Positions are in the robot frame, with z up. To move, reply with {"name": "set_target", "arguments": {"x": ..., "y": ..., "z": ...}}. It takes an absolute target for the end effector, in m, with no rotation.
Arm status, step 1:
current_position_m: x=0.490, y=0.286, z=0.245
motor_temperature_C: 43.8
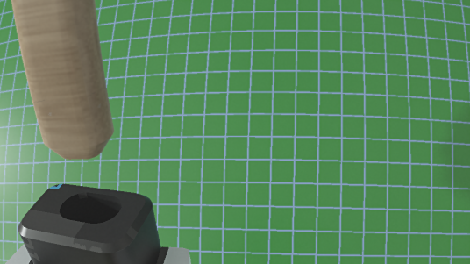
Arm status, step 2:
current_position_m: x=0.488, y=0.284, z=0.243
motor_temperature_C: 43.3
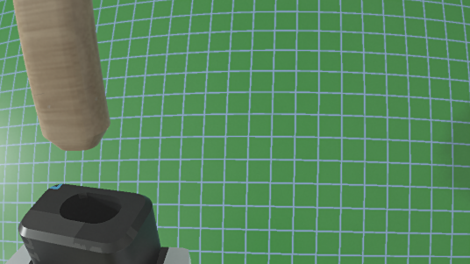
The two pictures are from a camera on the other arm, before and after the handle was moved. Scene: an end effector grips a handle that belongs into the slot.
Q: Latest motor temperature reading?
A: 43.3 C
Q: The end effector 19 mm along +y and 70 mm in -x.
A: {"name": "set_target", "arguments": {"x": 0.418, "y": 0.303, "z": 0.243}}
